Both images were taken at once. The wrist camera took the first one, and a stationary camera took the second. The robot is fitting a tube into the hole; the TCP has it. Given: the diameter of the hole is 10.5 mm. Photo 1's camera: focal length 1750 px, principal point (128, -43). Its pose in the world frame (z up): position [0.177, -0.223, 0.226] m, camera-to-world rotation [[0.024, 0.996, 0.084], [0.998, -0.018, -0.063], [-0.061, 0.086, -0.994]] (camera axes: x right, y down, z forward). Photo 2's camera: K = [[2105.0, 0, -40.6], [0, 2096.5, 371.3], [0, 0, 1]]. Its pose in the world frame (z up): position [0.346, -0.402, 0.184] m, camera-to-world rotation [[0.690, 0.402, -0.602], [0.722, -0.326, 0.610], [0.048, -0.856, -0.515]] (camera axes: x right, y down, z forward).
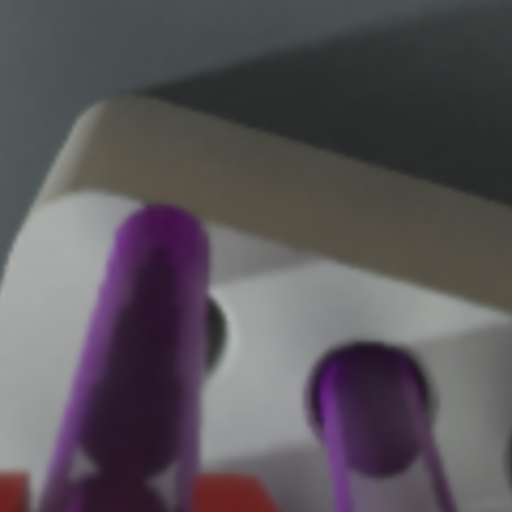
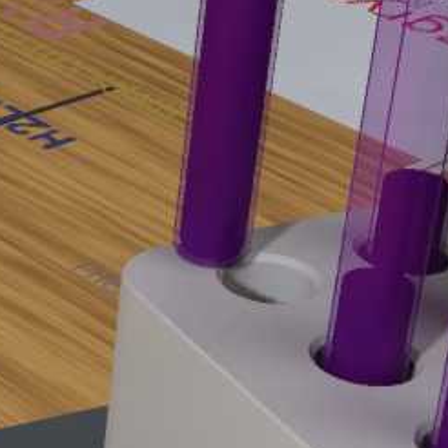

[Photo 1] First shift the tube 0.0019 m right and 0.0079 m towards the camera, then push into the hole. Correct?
No. That move goes the wrong way. Shift the tube 0.0019 m right and 0.0079 m away from the camera. Then slide it straight in.
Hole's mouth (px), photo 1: (170, 339)
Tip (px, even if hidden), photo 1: (161, 249)
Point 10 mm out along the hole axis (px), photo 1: (166, 375)
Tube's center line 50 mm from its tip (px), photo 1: (126, 458)
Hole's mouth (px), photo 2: (269, 278)
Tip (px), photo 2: (210, 251)
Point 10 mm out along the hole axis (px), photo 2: (280, 198)
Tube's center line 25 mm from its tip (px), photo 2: (236, 47)
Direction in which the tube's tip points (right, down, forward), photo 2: [-0.05, 0.86, 0.52]
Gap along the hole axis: 0.0002 m
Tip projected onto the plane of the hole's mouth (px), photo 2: (210, 253)
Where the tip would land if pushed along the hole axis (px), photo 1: (161, 249)
